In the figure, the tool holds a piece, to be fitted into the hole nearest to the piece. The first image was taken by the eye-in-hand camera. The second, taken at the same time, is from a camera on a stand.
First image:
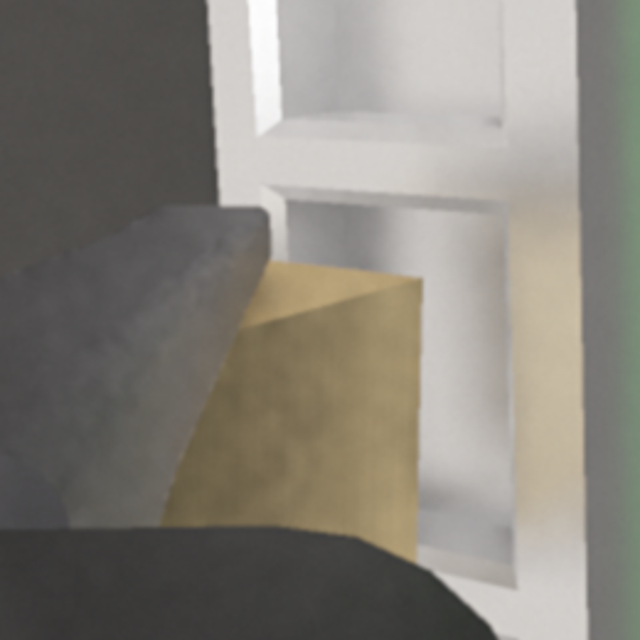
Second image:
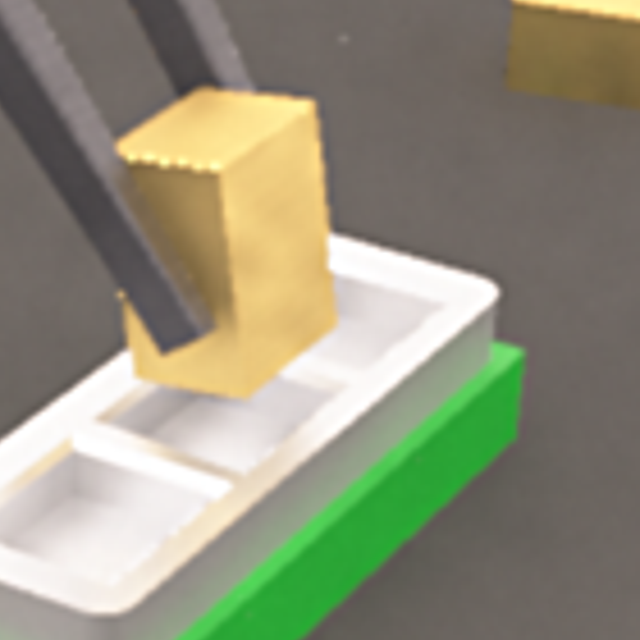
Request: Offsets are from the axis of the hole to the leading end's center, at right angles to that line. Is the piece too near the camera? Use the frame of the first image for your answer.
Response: No

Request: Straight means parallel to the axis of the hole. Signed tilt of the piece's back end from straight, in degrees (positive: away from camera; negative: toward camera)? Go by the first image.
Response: -9.5°

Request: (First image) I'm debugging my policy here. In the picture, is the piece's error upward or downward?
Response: Downward

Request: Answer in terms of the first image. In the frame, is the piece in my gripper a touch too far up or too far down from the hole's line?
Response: down

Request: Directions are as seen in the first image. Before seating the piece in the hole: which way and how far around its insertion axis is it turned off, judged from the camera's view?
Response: clockwise 2.4°

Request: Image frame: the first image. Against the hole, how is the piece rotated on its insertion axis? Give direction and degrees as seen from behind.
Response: Clockwise 2.4°
